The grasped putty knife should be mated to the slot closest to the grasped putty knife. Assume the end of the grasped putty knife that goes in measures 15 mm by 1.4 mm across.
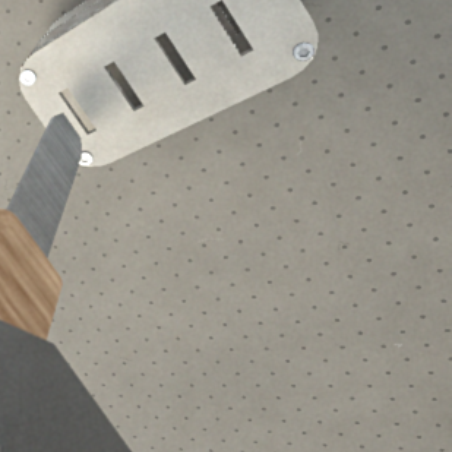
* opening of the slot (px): (77, 111)
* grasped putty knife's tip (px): (71, 125)
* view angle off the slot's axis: 24.1°
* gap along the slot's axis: 8.0 mm
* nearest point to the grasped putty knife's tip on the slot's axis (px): (73, 121)
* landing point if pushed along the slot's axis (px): (75, 115)
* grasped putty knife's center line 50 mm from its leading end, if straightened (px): (37, 206)
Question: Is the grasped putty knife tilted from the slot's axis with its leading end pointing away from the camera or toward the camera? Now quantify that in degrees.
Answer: 0.0°
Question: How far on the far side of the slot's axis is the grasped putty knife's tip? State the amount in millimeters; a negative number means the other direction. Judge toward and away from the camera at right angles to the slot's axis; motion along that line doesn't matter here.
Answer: +1.6
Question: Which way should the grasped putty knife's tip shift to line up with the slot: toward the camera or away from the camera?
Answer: toward
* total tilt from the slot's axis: 0.0°
